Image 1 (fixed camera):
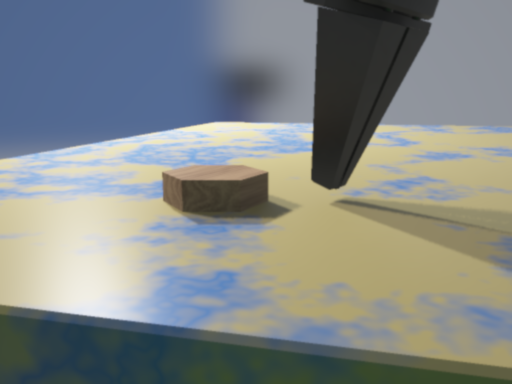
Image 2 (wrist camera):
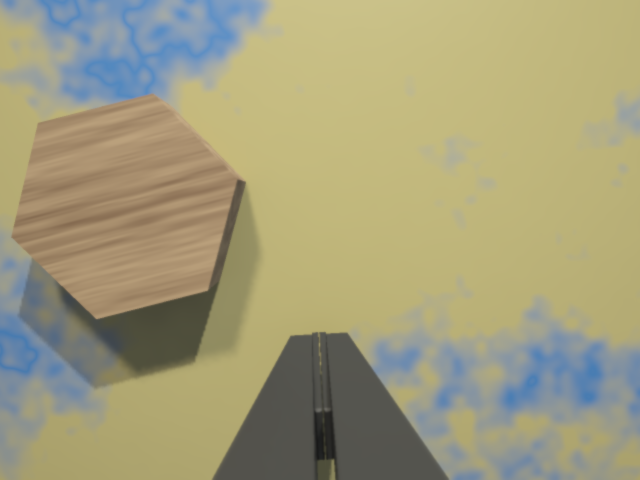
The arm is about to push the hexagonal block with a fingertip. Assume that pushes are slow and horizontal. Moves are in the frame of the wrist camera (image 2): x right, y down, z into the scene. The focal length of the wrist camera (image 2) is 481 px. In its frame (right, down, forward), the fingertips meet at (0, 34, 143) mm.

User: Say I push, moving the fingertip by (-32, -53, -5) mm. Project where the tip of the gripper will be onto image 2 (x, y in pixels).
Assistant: (210, 174)

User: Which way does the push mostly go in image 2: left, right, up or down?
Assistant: up

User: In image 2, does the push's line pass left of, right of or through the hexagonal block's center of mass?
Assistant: Right of it

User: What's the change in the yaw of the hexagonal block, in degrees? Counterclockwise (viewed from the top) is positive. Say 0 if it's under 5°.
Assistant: 18

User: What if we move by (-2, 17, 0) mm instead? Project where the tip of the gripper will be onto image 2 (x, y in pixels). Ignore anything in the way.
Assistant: (312, 409)

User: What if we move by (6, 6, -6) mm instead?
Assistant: (342, 380)

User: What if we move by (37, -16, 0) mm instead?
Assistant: (443, 298)
